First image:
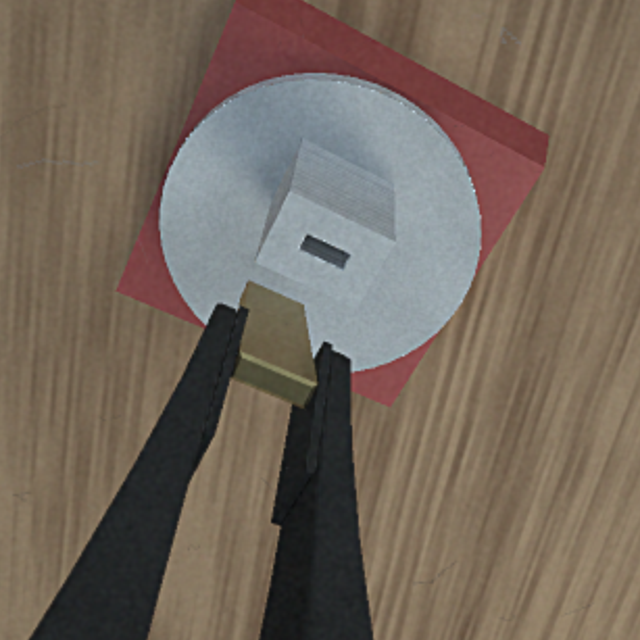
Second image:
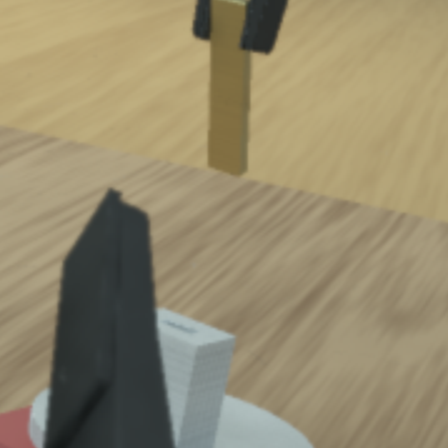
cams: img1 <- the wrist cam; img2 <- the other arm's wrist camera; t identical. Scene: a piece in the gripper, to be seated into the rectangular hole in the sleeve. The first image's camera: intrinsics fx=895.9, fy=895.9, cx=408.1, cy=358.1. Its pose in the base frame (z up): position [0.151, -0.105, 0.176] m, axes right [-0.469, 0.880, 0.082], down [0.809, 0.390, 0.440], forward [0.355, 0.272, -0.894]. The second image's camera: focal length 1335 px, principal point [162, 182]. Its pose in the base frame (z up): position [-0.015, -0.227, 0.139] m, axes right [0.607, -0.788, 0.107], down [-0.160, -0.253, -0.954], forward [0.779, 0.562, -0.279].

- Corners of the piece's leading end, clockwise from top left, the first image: [248, 279], [303, 303], [294, 322], [239, 298]
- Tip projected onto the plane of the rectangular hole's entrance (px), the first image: [295, 193]
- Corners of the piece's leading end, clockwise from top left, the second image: [207, 167], [215, 163], [247, 173], [239, 178]
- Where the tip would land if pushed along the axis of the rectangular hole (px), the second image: [192, 344]
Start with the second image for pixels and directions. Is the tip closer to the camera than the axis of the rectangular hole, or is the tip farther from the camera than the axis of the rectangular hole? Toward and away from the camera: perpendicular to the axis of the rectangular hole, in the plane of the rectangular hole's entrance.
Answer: Closer
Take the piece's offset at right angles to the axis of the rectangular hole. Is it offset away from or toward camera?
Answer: Toward
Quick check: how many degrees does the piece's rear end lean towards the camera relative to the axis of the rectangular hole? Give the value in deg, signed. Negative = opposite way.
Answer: 16
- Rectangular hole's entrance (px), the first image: [324, 252]
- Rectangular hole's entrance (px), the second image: [179, 326]
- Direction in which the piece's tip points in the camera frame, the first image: [-0.15, -0.27, 0.95]
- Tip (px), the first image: [271, 301]
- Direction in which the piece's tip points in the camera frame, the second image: [-0.01, 0.90, 0.44]
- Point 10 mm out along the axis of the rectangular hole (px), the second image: [188, 280]
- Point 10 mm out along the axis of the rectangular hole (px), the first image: [321, 280]
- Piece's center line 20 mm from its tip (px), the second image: [230, 73]
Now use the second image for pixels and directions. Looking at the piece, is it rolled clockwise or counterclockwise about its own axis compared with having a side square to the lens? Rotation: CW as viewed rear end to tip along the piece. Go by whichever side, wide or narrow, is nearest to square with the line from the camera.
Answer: Clockwise
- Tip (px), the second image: [227, 170]
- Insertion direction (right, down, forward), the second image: [-0.18, 0.97, 0.18]
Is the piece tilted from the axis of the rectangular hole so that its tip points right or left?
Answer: Right
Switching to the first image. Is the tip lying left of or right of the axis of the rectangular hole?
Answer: Left
